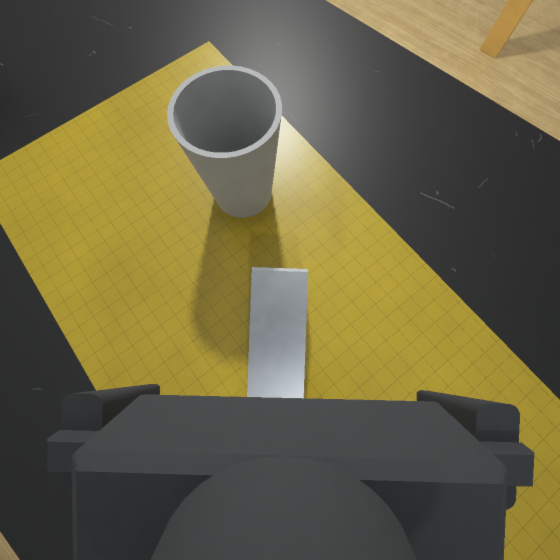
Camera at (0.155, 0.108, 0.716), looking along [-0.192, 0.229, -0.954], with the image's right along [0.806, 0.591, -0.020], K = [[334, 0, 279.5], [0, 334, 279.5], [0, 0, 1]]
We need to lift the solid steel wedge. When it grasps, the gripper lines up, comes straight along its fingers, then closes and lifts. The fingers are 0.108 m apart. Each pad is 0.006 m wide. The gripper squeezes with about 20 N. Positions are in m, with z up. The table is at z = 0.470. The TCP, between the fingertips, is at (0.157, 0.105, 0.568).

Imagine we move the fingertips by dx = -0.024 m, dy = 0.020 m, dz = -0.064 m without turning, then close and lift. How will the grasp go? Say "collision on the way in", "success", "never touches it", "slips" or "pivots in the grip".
never touches it

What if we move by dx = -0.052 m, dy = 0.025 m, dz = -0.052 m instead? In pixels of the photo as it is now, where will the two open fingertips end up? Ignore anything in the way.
(156, 301) and (330, 304)

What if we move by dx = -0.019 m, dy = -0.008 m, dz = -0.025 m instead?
(138, 378) and (354, 383)
